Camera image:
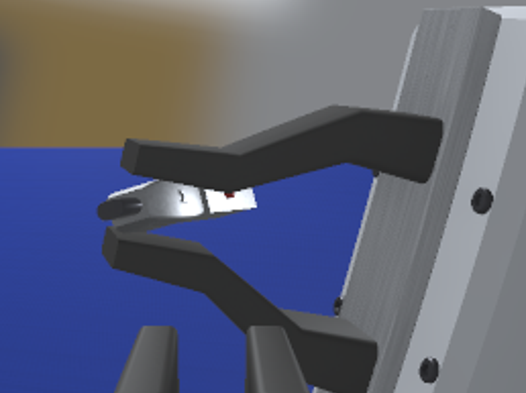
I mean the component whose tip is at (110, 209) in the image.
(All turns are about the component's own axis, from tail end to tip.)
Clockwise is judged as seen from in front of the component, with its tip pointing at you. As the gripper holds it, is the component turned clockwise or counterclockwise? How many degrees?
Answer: 30 deg counterclockwise
